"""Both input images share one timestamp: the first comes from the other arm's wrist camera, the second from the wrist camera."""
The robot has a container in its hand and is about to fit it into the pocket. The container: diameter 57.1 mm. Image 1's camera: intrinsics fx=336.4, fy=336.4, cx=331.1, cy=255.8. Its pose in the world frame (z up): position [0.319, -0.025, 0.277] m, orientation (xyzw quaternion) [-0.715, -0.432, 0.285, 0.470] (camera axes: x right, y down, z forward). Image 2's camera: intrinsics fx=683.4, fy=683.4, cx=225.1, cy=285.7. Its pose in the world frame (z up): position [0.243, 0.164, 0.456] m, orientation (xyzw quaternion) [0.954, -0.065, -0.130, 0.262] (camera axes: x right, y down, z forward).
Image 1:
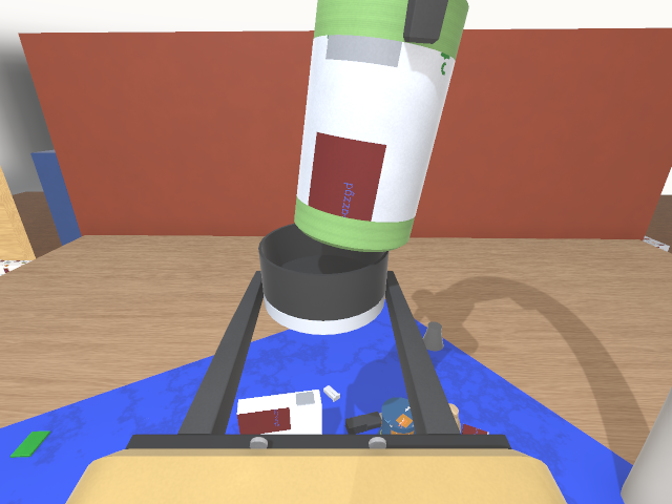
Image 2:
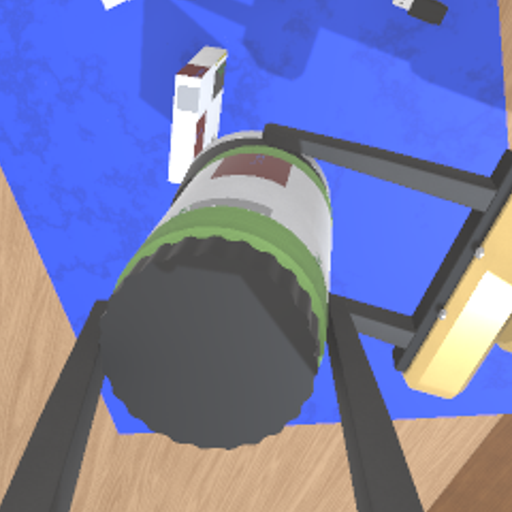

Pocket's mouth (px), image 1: (324, 243)
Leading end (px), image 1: (351, 229)
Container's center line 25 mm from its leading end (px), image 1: (360, 179)
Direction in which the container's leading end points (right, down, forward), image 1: [-0.15, 0.90, 0.40]
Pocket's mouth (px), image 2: (246, 236)
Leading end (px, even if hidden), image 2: (257, 218)
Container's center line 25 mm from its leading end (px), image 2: (249, 240)
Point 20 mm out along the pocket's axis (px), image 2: (239, 261)
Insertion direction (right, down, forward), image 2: [0.15, -0.54, 0.83]
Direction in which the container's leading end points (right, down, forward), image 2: [0.16, -0.40, 0.90]
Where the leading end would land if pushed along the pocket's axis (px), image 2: (259, 209)
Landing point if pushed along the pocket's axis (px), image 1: (350, 244)

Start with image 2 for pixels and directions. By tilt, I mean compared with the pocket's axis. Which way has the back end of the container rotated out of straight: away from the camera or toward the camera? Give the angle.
Toward the camera, 8.6°

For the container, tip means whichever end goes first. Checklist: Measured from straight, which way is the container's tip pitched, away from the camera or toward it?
The tip is pitched 8.6° away from the camera.

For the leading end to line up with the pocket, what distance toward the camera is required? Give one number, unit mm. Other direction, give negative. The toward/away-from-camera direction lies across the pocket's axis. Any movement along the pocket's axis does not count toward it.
-13.4

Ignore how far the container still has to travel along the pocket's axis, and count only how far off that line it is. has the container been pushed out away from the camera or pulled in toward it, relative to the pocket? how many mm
pulled in toward the camera, 13.4 mm

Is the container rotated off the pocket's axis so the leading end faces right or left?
Right

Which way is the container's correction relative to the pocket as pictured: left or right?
Left

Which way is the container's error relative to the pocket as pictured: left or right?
Right

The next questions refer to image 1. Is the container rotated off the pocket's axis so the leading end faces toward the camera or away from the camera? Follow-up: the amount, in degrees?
3.3 degrees toward

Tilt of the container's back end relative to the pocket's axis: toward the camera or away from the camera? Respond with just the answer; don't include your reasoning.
Away

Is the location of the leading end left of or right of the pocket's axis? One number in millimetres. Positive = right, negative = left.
13.6

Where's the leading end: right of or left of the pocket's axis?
Right
